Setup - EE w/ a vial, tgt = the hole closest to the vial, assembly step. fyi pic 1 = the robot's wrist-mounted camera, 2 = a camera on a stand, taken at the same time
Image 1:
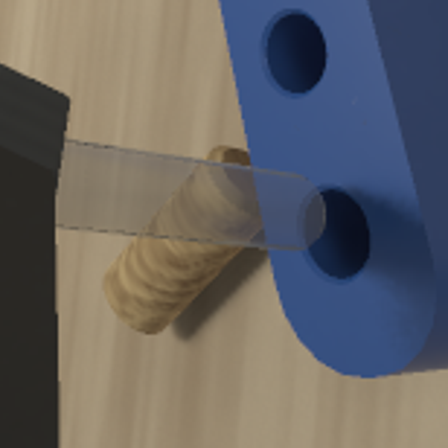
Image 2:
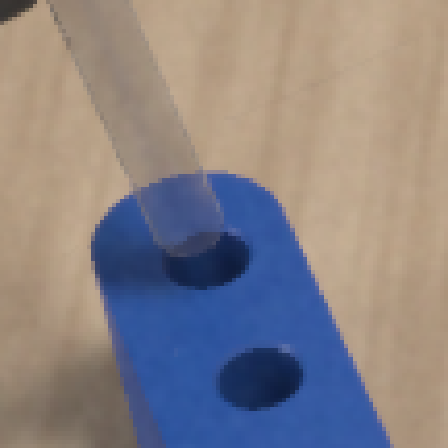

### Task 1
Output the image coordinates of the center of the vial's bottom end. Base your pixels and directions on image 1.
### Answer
(297, 212)
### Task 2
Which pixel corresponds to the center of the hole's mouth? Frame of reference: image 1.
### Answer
(332, 233)
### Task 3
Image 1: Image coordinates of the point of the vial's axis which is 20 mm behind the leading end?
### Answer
(185, 198)
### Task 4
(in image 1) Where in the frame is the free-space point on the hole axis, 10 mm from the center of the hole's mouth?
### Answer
(273, 235)
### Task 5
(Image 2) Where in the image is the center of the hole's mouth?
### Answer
(207, 256)
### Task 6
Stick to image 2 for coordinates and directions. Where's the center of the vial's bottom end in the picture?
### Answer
(191, 231)
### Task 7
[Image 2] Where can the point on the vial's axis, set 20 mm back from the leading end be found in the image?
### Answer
(143, 125)
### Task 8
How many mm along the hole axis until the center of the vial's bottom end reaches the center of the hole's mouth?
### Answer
7.1 mm
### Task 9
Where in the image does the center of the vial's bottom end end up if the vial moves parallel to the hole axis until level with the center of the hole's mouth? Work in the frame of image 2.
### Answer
(200, 272)
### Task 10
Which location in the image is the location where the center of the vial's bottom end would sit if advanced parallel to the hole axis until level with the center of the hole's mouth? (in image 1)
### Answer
(338, 211)
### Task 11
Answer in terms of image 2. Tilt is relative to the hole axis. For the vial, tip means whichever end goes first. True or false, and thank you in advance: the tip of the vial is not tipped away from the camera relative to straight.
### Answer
False
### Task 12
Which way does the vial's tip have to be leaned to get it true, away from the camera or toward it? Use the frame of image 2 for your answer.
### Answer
Toward
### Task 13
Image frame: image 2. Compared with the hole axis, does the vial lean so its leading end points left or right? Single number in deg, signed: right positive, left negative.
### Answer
8
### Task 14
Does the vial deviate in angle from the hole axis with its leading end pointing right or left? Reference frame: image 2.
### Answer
Right
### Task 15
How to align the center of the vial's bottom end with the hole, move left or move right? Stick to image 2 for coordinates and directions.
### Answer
Right
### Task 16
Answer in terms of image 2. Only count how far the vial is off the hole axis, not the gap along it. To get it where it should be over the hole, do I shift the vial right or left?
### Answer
right
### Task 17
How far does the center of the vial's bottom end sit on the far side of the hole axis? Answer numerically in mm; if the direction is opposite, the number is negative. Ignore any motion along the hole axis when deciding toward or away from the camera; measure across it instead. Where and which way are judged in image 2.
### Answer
-2.5
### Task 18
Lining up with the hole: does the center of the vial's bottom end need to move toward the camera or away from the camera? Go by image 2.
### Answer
Away
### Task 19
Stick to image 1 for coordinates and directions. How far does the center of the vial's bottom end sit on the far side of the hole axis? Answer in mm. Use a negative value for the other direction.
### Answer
-1.3
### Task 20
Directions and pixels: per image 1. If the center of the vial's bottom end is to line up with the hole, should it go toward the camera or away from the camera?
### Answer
Away
